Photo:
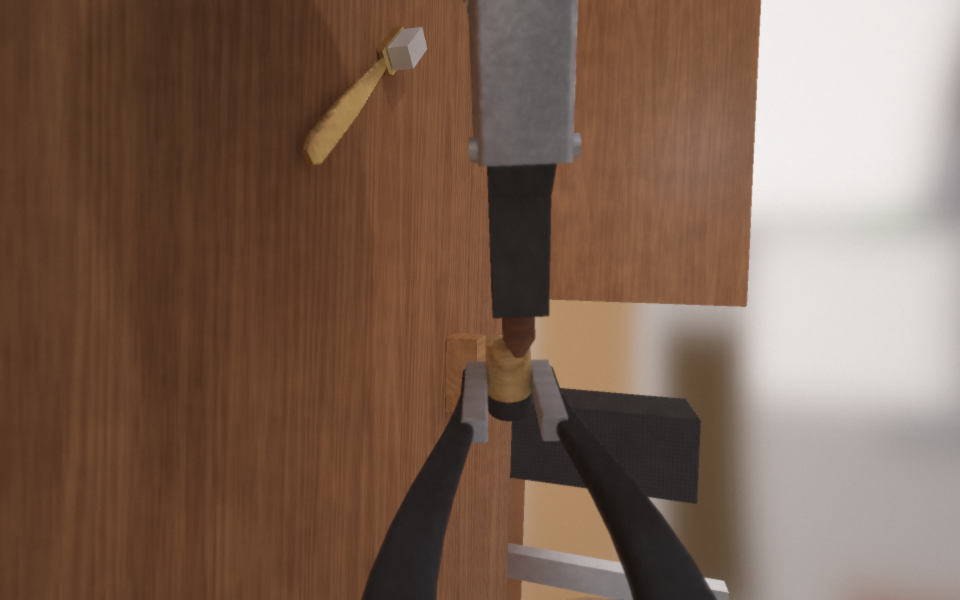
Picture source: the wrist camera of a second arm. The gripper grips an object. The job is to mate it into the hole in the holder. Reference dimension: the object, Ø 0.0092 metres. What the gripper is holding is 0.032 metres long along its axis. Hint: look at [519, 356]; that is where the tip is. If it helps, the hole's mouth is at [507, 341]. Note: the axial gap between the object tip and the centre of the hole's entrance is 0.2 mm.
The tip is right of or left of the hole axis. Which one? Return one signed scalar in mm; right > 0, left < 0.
3
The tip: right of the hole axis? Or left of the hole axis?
right
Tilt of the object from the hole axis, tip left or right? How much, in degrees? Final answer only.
0°
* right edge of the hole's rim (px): [523, 341]
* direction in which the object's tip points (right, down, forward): [0.04, 0.96, 0.29]
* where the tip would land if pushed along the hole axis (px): [519, 356]
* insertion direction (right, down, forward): [0.04, 0.95, 0.31]
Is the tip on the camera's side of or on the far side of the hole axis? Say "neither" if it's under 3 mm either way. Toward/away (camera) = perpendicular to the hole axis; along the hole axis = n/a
camera's side
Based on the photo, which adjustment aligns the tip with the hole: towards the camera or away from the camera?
away
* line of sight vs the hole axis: 66°
